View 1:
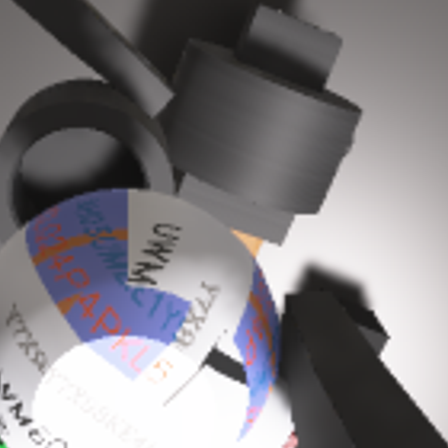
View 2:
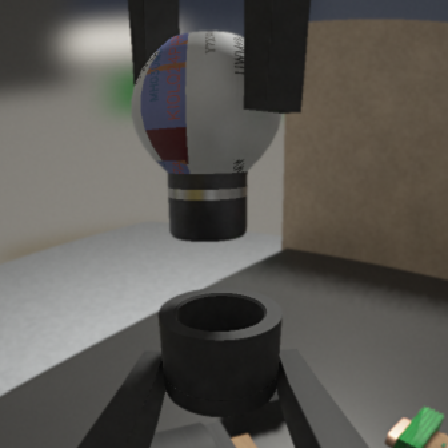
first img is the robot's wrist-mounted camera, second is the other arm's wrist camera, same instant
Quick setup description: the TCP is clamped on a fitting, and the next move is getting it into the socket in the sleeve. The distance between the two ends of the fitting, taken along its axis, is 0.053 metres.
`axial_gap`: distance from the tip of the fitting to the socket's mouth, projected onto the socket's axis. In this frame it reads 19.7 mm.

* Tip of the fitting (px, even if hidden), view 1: [124, 248]
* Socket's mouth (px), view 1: [78, 195]
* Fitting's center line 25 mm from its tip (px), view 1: [124, 312]
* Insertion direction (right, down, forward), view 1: [0.02, -0.35, 0.94]
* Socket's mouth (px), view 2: [220, 310]
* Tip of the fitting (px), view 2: [208, 233]
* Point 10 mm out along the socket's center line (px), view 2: [219, 275]
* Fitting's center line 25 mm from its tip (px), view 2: [207, 142]
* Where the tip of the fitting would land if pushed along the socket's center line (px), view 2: [209, 298]
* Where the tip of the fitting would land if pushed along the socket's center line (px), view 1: [124, 211]
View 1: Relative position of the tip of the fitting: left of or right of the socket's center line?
Right
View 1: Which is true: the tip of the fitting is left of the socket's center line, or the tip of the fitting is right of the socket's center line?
Right
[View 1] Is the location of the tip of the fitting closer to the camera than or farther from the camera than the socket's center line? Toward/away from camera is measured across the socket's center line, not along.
Farther
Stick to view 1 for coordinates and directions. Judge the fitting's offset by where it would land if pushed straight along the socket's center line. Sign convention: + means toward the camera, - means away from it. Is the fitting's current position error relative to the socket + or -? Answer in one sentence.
The error is -.
